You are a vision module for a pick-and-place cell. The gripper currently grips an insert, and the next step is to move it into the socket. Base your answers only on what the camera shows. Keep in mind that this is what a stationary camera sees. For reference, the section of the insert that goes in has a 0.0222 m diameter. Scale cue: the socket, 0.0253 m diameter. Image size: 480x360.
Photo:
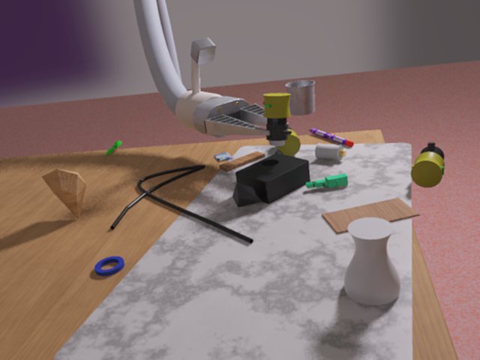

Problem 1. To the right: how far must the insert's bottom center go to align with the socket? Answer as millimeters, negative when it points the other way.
-12.4
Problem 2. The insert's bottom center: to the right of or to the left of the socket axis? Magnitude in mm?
right, 12.4 mm
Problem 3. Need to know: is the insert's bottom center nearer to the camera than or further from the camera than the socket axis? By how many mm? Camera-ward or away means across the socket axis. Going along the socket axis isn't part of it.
Hard to tell from this view: somewhere between 0.0 mm and 17.0 mm further. I'd look again from closer, or from another side.
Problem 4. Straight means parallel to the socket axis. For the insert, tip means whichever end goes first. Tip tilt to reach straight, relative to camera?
7° away from the camera.
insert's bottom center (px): (277, 144)
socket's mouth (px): (270, 162)
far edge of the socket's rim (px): (269, 159)
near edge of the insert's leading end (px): (277, 146)
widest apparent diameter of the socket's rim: 18 px
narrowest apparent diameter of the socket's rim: 6 px
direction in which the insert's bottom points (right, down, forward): [0.03, 0.96, 0.28]
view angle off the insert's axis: 78°
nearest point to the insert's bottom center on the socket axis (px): (268, 147)
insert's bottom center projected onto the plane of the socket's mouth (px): (278, 159)
